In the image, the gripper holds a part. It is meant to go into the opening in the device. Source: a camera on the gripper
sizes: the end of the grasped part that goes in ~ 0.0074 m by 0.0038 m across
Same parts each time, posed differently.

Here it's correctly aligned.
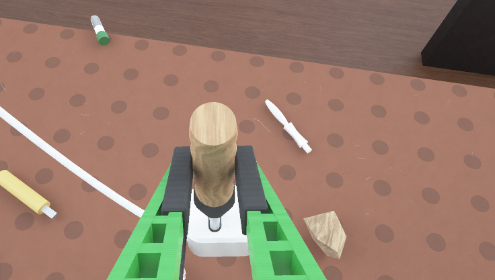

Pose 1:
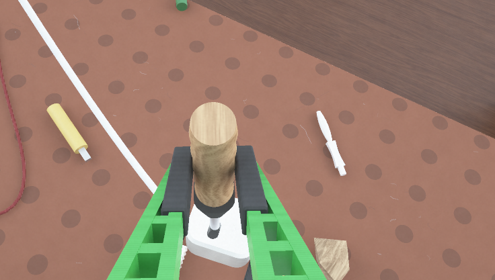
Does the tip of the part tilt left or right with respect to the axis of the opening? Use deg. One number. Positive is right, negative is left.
5

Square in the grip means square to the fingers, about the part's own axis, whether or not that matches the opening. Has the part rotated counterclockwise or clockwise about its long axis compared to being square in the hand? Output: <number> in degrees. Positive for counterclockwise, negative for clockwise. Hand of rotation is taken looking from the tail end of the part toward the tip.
0

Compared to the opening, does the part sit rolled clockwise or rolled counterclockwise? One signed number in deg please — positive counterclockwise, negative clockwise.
18

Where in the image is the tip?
(214, 221)

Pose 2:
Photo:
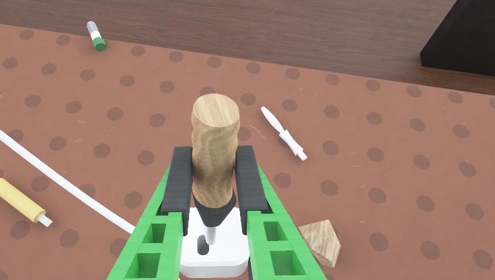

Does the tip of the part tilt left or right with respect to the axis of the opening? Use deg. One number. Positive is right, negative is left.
-3

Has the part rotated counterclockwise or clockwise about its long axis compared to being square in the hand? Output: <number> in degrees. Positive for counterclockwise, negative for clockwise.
12

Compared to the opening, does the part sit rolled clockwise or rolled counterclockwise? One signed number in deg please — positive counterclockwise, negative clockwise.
12

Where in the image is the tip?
(209, 237)

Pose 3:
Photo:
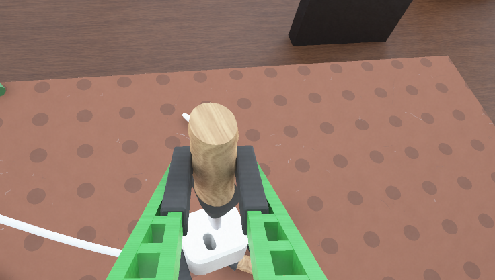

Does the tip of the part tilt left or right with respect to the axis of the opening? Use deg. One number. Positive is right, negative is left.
3

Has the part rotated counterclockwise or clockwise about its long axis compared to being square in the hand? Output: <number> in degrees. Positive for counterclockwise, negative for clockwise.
22

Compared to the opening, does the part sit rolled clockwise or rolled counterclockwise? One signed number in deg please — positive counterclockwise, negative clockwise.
1

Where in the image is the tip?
(214, 221)

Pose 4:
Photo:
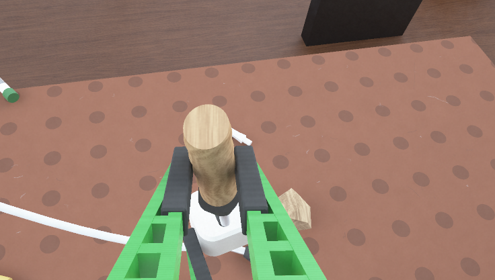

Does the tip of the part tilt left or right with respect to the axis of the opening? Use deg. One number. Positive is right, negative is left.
5

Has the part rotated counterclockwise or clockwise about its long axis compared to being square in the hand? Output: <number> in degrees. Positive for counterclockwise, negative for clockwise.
-1

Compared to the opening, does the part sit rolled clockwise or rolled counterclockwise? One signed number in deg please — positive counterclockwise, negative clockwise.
-22

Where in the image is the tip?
(225, 218)

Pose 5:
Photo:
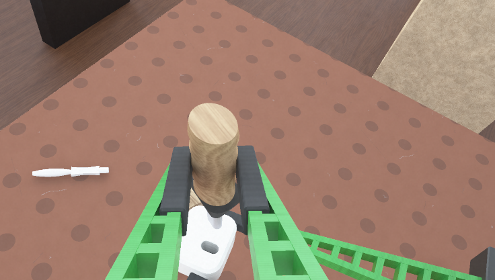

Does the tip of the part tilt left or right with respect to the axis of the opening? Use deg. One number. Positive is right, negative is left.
2

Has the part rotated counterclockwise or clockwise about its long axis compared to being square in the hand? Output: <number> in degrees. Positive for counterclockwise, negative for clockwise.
31

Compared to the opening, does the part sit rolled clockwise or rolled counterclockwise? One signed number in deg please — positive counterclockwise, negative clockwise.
-34

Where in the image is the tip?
(214, 221)

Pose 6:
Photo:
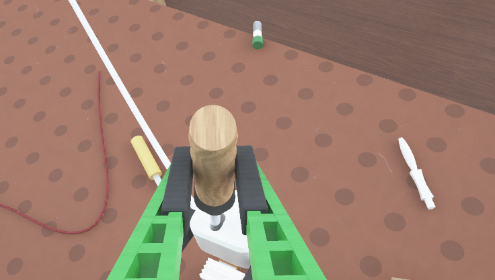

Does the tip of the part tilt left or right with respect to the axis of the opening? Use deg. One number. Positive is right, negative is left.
-7

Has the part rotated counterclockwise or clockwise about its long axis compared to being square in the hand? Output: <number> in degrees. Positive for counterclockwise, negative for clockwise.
0

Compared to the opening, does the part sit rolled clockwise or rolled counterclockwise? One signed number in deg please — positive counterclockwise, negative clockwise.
28

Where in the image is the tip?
(215, 217)

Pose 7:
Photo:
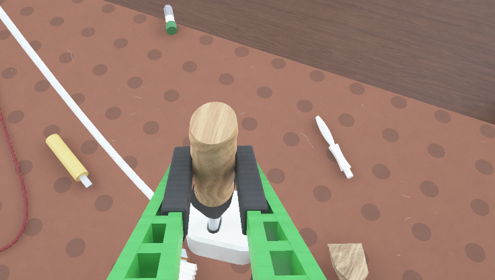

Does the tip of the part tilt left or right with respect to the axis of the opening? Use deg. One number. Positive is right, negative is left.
0

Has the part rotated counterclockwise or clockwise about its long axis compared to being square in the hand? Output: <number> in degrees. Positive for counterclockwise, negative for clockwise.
-14

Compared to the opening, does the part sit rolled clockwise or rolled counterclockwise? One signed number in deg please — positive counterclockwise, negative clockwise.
0

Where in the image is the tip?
(214, 222)
